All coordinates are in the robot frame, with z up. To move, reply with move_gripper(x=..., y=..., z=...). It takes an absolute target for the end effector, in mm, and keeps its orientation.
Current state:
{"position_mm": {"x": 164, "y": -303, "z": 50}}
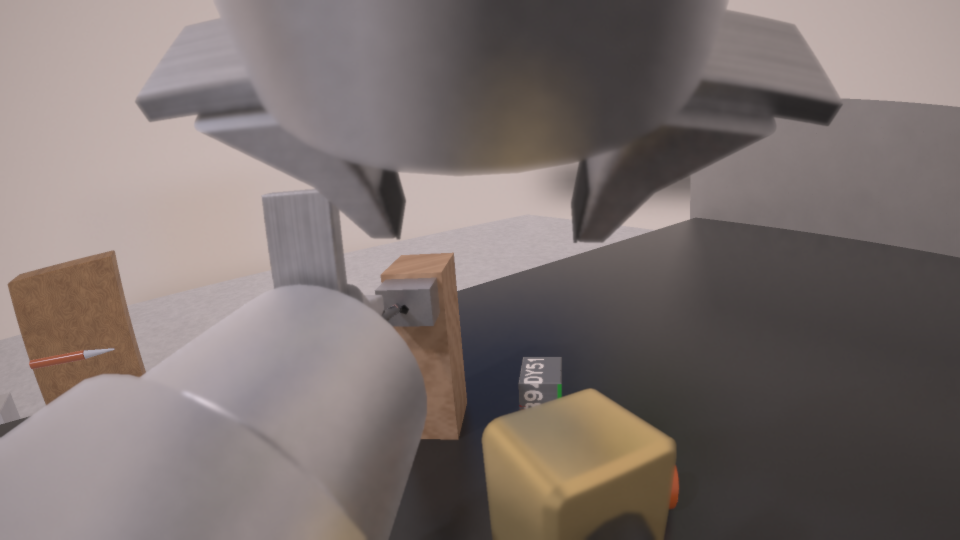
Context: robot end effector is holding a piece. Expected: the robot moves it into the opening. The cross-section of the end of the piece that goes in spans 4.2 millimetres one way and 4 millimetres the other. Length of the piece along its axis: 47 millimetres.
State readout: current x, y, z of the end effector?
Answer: {"x": 164, "y": -303, "z": 50}
